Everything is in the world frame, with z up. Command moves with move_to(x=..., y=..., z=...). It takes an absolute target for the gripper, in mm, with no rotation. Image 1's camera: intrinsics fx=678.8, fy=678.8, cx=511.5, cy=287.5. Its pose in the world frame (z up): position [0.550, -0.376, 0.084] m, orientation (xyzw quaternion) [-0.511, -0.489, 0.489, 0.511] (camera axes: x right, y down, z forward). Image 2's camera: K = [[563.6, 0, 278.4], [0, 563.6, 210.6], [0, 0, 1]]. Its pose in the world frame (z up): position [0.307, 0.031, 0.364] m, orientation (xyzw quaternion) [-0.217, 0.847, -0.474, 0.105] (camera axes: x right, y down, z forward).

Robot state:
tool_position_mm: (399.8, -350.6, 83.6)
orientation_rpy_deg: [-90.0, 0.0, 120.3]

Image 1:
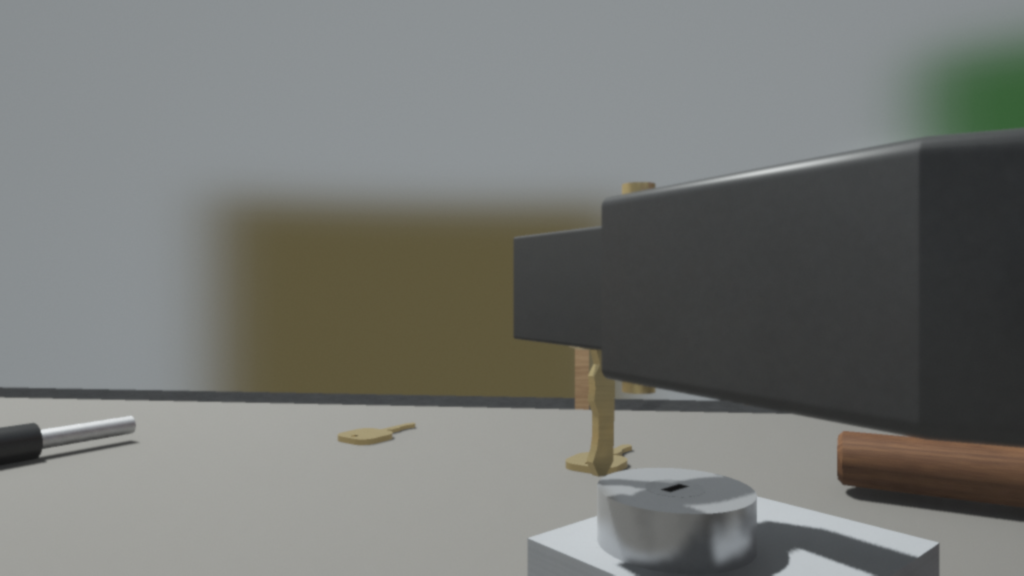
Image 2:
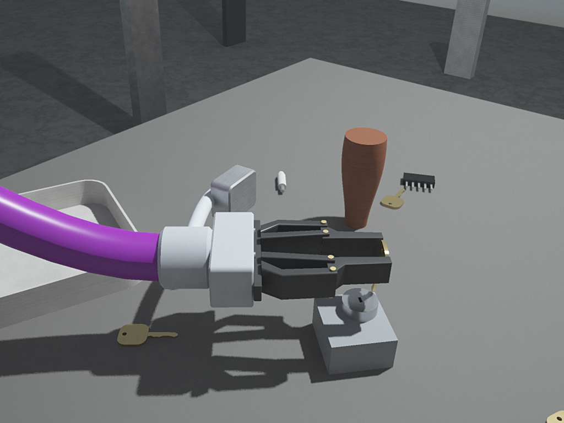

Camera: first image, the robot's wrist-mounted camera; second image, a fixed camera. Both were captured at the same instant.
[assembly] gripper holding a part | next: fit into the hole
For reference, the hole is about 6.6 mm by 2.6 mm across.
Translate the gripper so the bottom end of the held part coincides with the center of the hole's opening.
move_to(x=405.4, y=-335.9, z=82.4)
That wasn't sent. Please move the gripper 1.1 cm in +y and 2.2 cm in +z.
move_to(x=399.8, y=-339.6, z=105.6)
